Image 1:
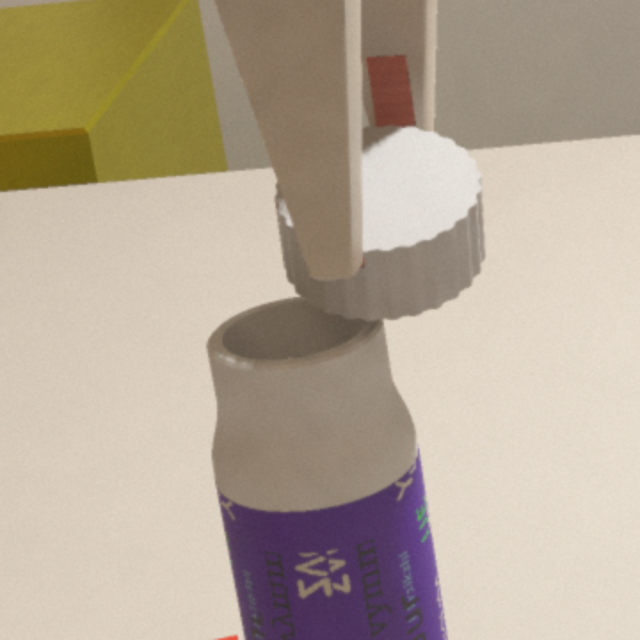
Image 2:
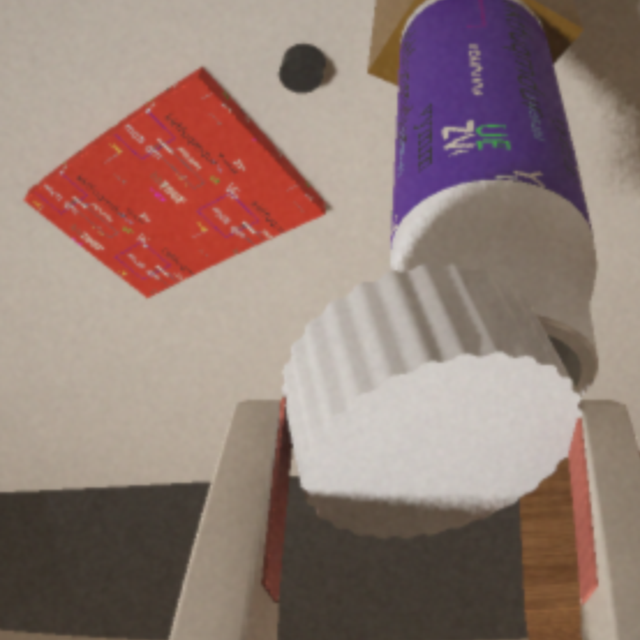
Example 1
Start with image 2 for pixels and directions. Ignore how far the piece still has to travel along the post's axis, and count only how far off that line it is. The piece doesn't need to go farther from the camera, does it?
Yes, it does.
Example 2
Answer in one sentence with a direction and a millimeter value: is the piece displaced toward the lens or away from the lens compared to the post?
It is displaced 15.9 mm toward the lens.
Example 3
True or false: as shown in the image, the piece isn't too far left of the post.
False
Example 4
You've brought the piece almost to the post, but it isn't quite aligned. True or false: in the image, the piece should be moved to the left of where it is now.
False
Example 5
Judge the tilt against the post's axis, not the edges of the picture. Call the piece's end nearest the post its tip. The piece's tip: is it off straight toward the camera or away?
Away, by 7.6°.
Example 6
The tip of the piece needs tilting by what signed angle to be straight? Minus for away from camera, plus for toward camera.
+7.6°
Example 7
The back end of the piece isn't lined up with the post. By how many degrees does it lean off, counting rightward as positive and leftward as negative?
+16.4°
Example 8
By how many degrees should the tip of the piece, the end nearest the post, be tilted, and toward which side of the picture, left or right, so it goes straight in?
16.4° to the right
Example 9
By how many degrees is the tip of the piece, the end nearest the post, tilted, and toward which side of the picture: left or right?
16.4° to the left
